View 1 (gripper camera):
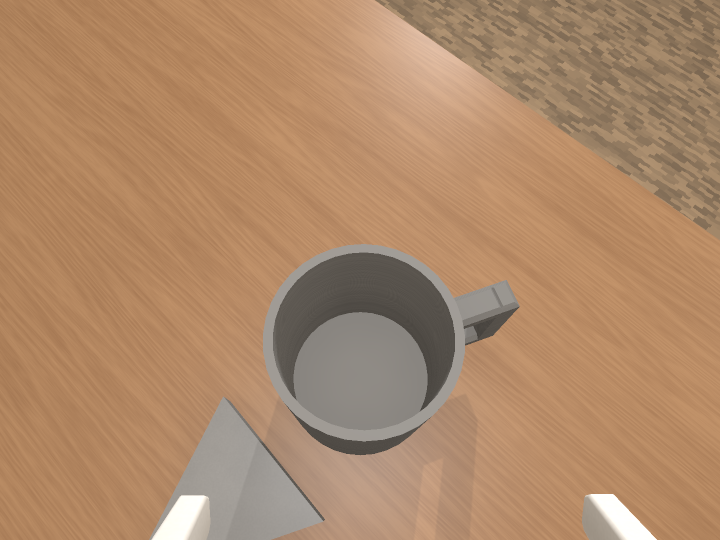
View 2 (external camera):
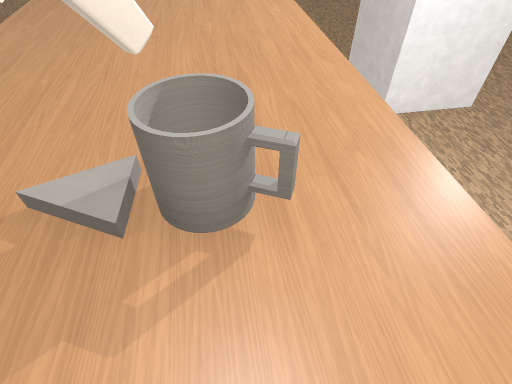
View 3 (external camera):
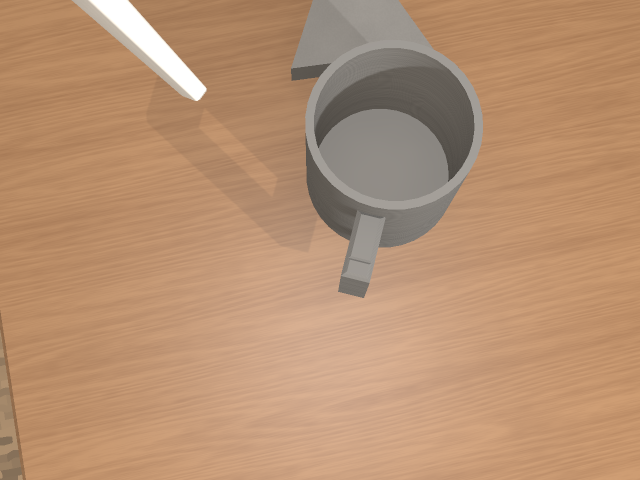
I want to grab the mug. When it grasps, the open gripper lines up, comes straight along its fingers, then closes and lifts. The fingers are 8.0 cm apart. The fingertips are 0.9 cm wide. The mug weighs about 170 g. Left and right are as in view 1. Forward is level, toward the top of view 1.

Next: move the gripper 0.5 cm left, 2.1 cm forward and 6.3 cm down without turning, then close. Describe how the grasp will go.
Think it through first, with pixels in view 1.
Open fingertips: (247, 436) and (482, 435)
Their height above the table: 7.2 cm
Way in: clear.
The fingers overlap it by 0.5 cm from their tips.
They meet a corner or a slope.
That's too steep for friction to hold.
Answer: It slips out as the fingers close.
